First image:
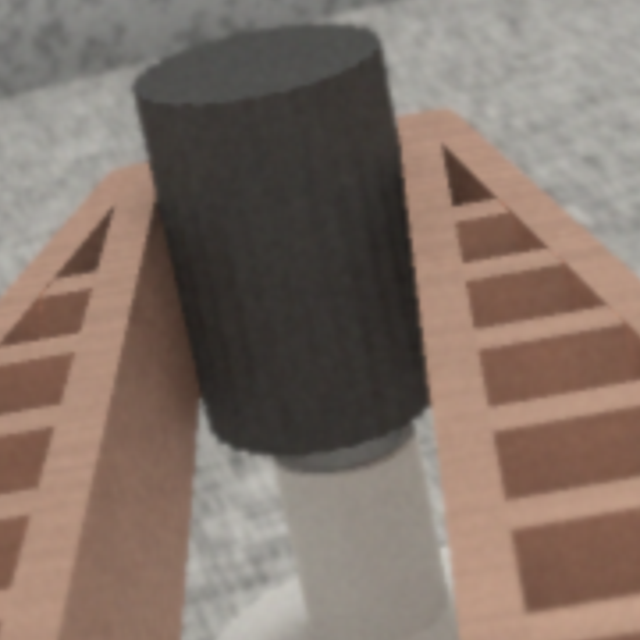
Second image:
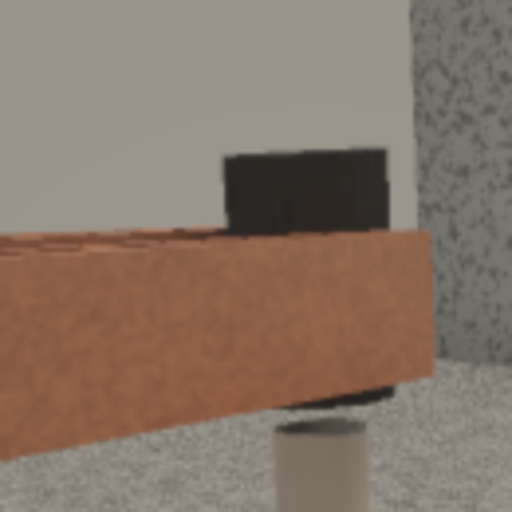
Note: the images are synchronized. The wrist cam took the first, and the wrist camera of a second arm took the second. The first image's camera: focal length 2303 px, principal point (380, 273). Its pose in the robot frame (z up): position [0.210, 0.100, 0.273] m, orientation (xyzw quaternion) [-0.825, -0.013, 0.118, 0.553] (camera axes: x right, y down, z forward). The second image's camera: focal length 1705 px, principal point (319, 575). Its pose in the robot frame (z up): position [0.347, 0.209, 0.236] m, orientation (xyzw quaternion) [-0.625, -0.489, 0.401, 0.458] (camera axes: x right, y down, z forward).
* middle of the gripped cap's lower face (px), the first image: (325, 401)
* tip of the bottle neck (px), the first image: (343, 439)
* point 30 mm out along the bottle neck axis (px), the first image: (259, 34)
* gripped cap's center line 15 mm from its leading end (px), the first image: (285, 203)
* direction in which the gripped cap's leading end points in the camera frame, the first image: [0.18, 0.92, 0.36]
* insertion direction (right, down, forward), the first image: [0.18, 0.92, 0.36]
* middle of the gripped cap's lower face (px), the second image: (316, 396)
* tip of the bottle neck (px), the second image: (319, 426)
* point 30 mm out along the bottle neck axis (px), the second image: (304, 133)
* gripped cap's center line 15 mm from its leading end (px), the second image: (309, 252)
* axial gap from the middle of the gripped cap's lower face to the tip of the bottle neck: 3 mm
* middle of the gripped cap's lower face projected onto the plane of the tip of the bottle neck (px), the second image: (317, 425)
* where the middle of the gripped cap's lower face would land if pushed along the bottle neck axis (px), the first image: (334, 440)
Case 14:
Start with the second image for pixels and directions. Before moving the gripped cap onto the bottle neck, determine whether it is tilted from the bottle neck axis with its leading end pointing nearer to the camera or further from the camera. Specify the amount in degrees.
0 deg
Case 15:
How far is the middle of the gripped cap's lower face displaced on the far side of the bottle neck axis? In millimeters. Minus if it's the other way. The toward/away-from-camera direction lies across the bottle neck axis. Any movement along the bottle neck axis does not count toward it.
1
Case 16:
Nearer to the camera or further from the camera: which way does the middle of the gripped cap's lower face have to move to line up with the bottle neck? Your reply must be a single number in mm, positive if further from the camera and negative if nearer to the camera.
-1
